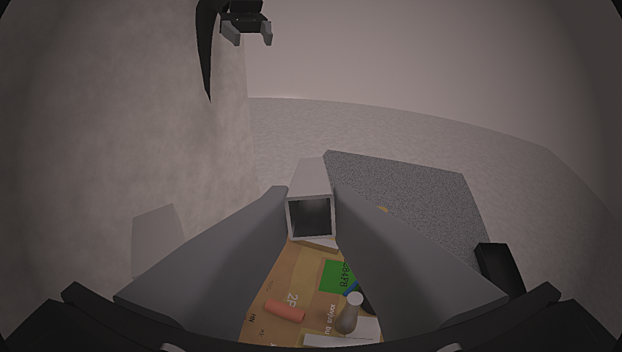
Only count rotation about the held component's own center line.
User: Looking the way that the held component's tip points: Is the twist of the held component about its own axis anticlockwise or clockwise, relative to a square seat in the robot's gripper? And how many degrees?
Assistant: anticlockwise, 5°
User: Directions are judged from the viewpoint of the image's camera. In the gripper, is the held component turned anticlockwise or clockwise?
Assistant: anticlockwise
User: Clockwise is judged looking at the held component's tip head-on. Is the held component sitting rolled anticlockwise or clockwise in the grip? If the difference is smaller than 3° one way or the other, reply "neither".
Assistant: clockwise
